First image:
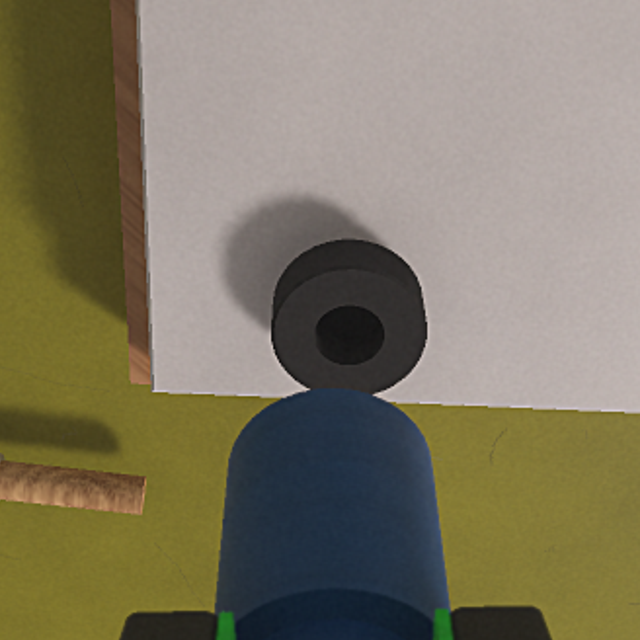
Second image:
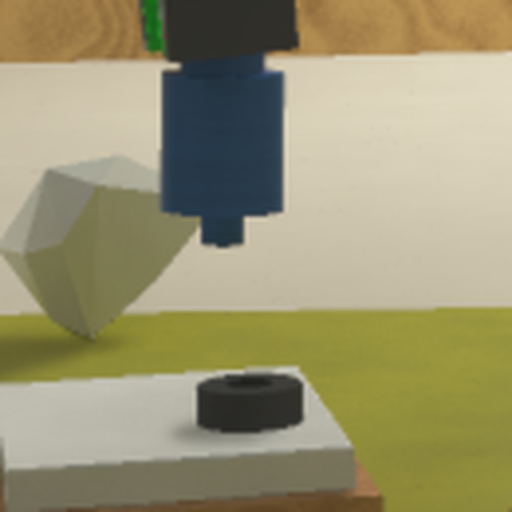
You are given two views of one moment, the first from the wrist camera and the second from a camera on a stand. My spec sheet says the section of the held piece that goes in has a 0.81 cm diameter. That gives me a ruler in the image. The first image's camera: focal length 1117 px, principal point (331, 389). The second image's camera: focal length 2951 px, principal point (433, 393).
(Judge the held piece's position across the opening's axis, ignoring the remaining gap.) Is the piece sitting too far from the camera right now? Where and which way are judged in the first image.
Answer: No
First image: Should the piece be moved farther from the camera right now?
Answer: Yes
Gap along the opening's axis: 27.2 mm
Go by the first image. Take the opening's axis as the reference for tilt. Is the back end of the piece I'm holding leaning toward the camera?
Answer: No.
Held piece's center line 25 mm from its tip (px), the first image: (332, 617)
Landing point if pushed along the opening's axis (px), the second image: (228, 387)
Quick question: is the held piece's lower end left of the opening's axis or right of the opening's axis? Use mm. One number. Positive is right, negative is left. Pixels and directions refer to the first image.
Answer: -2.7
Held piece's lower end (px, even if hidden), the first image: (329, 436)
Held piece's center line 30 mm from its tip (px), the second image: (222, 82)
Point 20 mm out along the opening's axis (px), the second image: (244, 278)
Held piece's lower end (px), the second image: (221, 244)
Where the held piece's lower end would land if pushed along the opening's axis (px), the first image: (327, 305)
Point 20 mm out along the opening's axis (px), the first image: (353, 429)
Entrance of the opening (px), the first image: (349, 335)
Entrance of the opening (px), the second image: (249, 383)
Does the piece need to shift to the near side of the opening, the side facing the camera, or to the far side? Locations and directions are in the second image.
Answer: far
